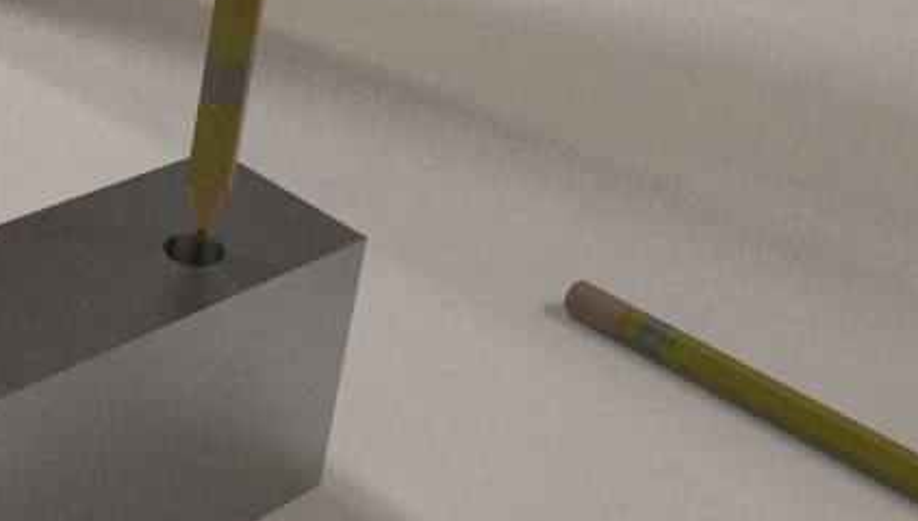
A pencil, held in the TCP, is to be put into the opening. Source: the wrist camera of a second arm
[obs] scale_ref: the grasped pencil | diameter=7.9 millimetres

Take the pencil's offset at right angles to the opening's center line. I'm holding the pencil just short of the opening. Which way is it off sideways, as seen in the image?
Right.
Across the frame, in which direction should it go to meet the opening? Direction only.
left
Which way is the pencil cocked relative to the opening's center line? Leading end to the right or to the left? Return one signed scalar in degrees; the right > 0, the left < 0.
-2
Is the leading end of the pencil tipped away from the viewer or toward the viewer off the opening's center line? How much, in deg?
6 degrees toward
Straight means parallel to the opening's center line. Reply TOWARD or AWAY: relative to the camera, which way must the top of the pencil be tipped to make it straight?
TOWARD
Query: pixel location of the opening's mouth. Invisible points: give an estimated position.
(194, 249)
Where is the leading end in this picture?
(200, 239)
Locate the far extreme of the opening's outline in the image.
(196, 234)
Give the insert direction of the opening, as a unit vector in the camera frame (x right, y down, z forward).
[-0.11, 0.84, 0.53]
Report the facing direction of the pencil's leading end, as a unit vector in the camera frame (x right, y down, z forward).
[-0.15, 0.89, 0.43]
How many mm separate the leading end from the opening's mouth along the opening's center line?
2 mm
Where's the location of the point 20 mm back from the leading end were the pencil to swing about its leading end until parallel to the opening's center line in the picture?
(213, 130)
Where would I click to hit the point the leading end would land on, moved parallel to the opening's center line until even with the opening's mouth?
(199, 248)
